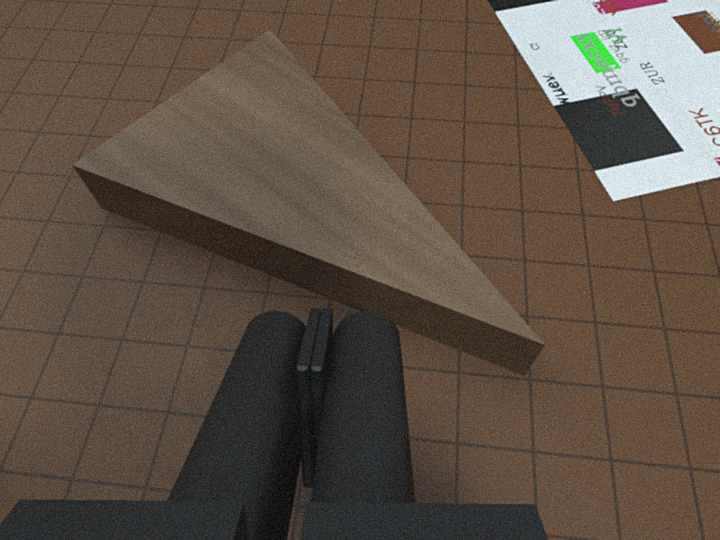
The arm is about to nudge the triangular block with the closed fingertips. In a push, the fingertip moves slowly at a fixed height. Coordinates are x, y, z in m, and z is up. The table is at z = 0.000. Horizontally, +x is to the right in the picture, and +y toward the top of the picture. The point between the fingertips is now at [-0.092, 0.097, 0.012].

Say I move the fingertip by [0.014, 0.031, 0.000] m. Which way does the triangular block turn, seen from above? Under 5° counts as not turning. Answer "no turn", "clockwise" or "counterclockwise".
counterclockwise

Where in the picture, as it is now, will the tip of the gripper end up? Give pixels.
[389, 231]

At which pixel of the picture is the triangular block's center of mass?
[282, 182]

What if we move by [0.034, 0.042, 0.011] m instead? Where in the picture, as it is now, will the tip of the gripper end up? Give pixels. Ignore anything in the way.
[478, 164]

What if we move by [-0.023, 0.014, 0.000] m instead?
[217, 300]
